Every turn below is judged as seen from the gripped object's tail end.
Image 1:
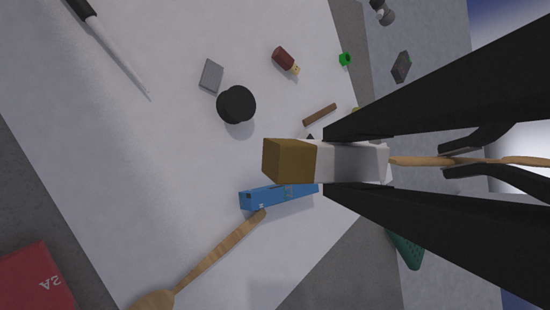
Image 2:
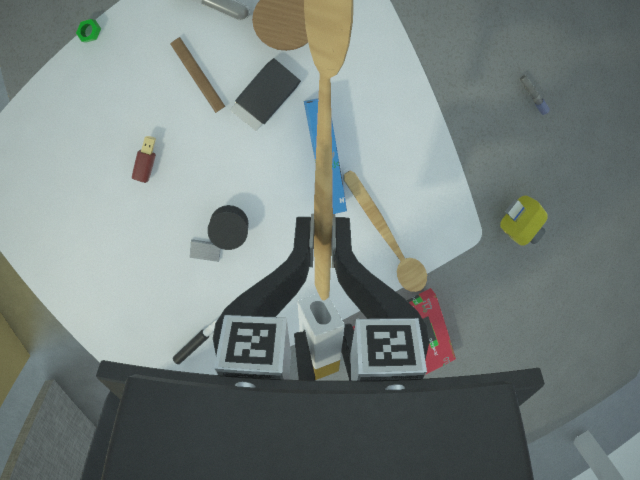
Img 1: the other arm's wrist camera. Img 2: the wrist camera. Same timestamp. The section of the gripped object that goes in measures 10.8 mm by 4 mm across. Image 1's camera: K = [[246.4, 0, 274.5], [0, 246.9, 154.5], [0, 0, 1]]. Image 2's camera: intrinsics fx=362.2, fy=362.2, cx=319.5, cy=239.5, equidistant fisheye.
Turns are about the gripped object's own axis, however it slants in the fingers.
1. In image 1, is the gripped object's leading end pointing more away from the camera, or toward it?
Toward
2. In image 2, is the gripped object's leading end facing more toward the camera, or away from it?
Away
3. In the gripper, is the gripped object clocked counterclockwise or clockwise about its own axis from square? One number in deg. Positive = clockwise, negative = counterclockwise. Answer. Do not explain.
-24
